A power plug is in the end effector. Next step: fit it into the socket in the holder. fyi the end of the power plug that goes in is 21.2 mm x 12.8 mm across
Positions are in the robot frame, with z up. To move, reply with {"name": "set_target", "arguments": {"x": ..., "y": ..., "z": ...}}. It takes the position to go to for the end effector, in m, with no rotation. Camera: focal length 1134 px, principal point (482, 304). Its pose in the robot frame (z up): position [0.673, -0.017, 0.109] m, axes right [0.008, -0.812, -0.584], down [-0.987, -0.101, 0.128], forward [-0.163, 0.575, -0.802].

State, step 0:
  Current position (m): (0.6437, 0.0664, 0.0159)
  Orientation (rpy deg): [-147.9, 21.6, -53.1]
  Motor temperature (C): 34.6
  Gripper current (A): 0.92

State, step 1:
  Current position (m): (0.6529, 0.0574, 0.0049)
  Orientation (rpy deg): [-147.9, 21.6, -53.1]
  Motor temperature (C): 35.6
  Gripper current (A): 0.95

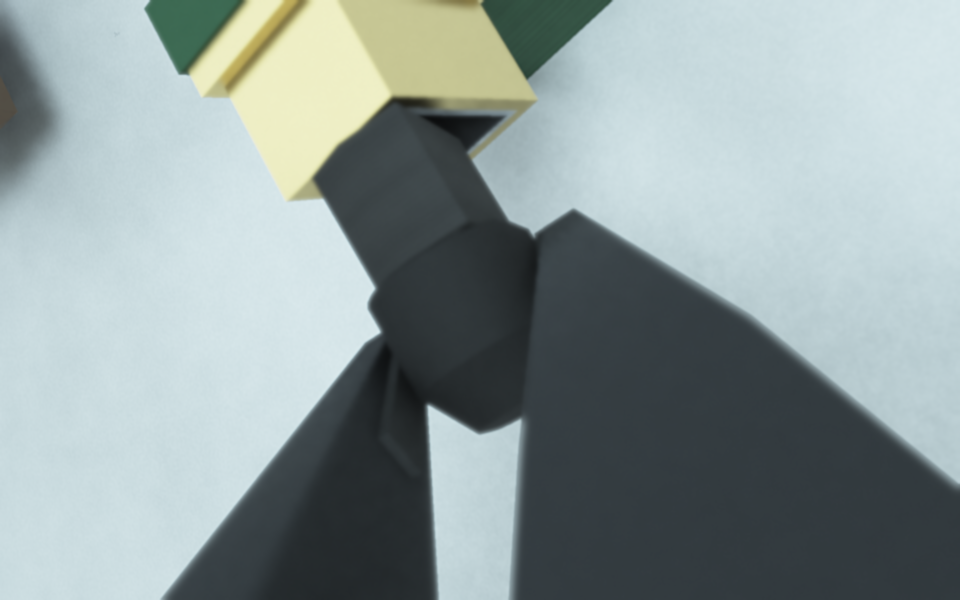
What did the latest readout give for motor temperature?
35.6 C

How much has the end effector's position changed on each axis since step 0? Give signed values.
(0.0092, -0.0090, -0.0110)

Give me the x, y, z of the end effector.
(0.6529, 0.0574, 0.0049)

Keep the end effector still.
{"name": "set_target", "arguments": {"x": 0.6529, "y": 0.0574, "z": 0.0049}}

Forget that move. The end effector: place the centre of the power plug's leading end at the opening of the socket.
{"name": "set_target", "arguments": {"x": 0.6533, "y": 0.0580, "z": -0.0019}}
